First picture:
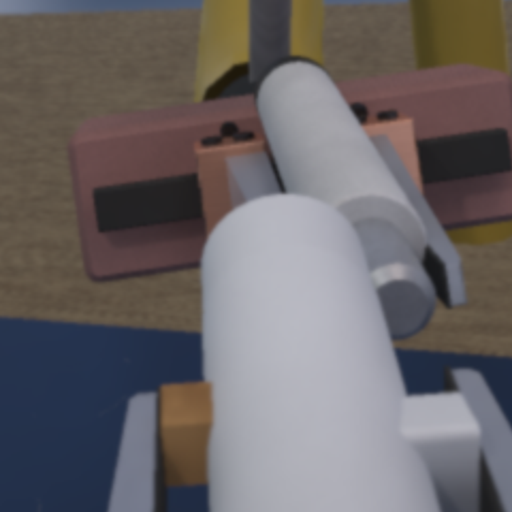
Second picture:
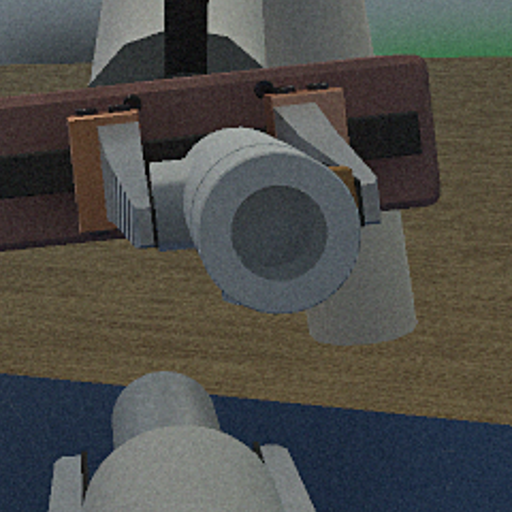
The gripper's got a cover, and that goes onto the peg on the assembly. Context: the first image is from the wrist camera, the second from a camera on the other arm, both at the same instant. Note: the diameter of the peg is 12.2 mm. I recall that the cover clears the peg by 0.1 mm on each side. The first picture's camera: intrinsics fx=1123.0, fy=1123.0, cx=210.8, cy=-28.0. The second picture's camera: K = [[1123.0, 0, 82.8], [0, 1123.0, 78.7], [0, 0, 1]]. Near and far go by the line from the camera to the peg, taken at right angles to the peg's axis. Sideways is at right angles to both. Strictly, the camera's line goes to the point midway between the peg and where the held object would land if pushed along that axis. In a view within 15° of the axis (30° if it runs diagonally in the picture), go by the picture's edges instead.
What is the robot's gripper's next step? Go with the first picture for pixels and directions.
Swing the cover's tail end 5° right and 9° towards the camera, pivoting on its leading end. Shift the cover 12.7 mm right and 20.0 mm away from the camera. Then guide it straight on.
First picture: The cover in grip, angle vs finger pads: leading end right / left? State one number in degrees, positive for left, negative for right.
0
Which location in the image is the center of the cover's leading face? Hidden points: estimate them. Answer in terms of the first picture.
(282, 264)
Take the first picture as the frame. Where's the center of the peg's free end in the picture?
(398, 307)
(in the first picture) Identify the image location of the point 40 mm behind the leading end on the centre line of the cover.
(320, 499)
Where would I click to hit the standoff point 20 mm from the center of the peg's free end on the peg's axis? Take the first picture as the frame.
(432, 377)
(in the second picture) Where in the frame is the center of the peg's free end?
(162, 413)
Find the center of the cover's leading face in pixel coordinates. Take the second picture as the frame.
(279, 233)
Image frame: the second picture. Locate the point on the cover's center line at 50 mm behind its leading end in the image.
(240, 190)
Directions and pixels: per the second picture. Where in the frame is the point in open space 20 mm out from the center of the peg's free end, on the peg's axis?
(150, 344)
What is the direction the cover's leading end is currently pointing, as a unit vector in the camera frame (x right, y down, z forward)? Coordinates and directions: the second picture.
[-0.04, 0.01, -1.00]
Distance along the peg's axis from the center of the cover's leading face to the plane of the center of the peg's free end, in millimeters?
15.4 mm
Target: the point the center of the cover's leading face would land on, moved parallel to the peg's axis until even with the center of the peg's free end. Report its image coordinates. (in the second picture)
(303, 273)
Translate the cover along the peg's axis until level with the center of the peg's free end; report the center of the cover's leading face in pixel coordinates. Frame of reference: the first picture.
(269, 220)
